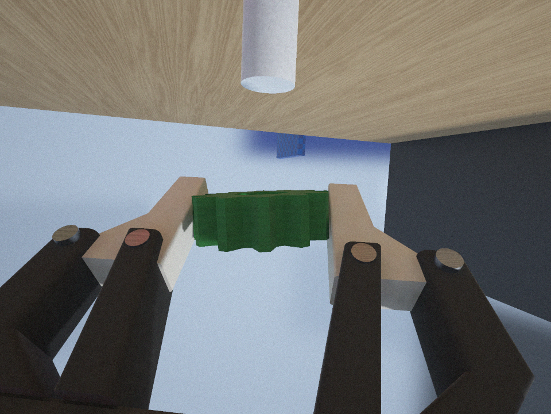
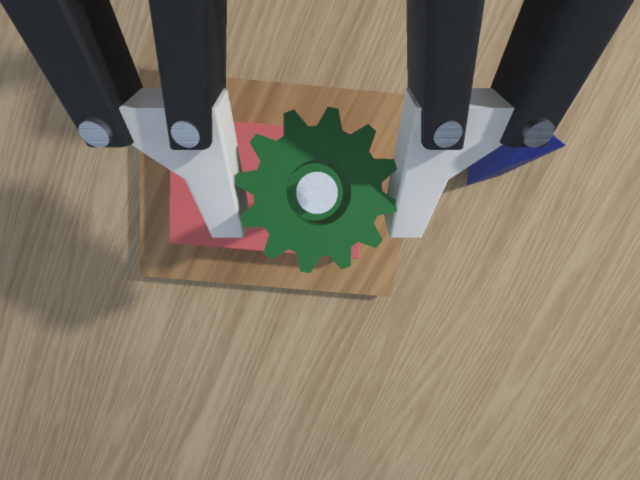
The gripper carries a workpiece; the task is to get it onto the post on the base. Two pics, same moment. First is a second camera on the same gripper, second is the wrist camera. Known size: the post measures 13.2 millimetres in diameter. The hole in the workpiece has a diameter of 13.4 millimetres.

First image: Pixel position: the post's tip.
x=267, y=85

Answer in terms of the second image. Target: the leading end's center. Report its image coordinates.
x=314, y=192

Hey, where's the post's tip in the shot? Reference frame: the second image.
x=317, y=193

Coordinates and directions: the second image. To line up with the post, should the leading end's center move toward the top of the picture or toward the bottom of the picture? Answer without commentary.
Down

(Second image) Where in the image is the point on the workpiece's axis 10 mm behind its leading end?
x=318, y=193

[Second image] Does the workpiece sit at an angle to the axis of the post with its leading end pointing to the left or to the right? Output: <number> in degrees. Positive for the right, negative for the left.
-5

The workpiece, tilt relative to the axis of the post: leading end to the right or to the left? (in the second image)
Left

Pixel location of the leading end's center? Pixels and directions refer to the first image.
x=261, y=193

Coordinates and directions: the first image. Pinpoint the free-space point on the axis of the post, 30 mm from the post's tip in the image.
x=263, y=207

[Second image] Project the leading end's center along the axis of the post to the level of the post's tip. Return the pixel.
x=315, y=190

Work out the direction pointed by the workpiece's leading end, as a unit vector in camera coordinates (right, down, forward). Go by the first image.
[-0.04, -1.00, -0.09]

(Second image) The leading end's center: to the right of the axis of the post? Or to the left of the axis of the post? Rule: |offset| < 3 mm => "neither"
neither

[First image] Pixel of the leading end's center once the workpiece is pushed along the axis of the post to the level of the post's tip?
x=265, y=84

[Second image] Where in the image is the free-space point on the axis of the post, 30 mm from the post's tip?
x=317, y=195

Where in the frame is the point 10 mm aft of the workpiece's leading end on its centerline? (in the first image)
x=262, y=232
